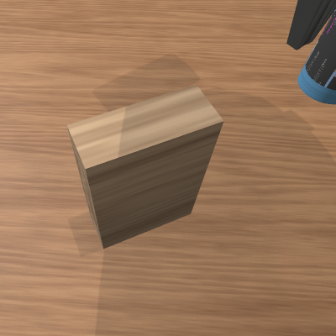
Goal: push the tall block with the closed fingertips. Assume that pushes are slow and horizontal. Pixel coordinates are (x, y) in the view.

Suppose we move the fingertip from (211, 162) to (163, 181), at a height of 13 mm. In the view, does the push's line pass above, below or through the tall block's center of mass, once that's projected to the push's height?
Above it

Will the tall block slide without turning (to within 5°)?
No
